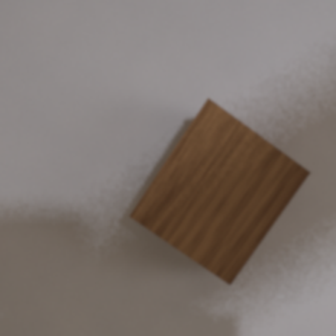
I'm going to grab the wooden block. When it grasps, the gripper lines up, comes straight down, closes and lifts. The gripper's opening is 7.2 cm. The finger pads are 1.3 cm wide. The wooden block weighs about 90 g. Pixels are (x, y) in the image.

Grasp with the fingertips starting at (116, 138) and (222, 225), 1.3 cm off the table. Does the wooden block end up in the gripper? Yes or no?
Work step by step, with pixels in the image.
Way in: a finger hits the wooden block at (235, 219).
Answer: No
